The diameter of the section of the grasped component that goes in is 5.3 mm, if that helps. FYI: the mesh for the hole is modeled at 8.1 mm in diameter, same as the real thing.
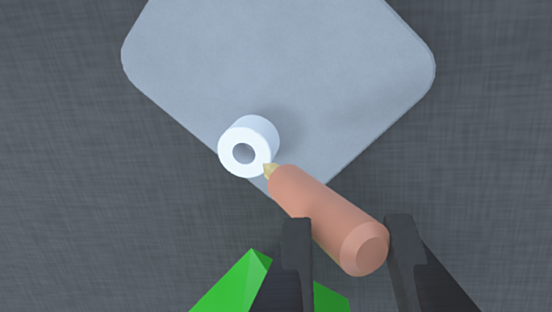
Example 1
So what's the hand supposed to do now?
Swing the grasped component's rear end 34 deg left and 7 deg down in the image, pivoting on its leading end. Move the grasped component 9 mm left. Then slide it straight in.
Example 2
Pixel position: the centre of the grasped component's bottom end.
(263,164)
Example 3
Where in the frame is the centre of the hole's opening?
(243,153)
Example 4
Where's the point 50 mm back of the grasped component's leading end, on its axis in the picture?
(345,232)
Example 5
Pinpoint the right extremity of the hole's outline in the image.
(255,154)
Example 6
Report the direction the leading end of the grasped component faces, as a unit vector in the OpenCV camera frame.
[-0.44, -0.26, 0.86]
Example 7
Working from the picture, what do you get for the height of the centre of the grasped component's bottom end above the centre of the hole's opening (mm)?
7 mm
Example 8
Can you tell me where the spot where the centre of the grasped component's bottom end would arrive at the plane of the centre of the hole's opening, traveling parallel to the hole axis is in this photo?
(269,154)
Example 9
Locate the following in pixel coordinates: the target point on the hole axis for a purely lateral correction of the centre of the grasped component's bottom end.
(236,163)
